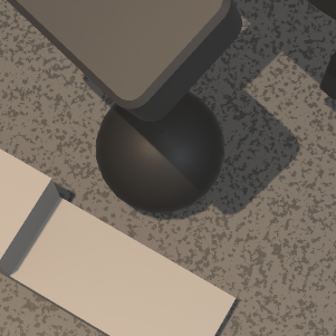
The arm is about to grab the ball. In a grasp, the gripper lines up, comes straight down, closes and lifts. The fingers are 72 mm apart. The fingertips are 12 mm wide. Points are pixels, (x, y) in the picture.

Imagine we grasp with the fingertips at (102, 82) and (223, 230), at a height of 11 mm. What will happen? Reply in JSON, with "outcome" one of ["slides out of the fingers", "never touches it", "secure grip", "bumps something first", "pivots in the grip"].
{"outcome": "secure grip"}
